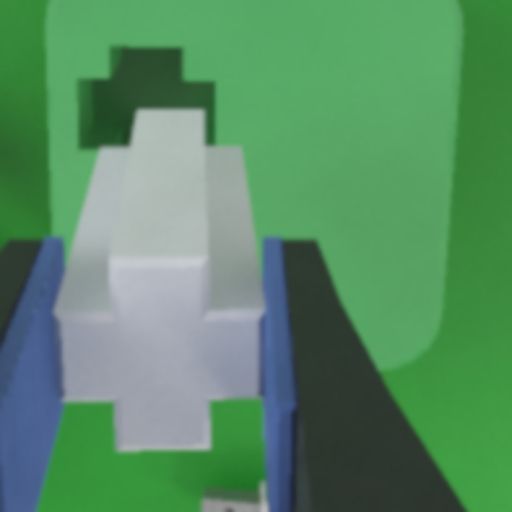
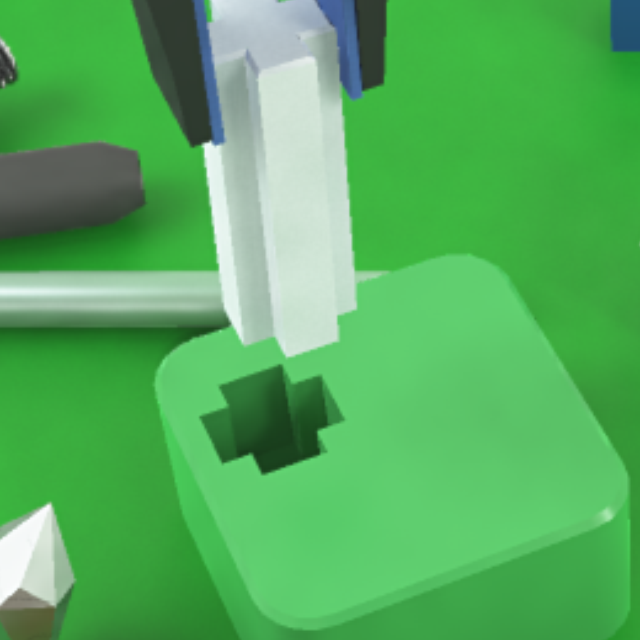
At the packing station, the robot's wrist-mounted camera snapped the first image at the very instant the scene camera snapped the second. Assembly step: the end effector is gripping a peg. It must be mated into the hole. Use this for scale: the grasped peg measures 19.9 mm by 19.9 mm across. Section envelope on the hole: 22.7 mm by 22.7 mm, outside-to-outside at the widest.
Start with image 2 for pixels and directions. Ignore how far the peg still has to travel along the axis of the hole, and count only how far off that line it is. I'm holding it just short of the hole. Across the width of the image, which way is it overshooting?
To the right.
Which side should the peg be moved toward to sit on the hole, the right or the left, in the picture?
left
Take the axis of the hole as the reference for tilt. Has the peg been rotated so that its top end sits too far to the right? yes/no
yes
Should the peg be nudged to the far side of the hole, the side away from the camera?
Yes
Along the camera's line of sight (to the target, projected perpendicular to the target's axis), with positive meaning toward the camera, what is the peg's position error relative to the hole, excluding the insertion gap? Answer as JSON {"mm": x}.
{"mm": 1.4}
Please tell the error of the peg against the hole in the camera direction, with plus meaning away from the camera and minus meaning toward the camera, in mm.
-1.4 mm
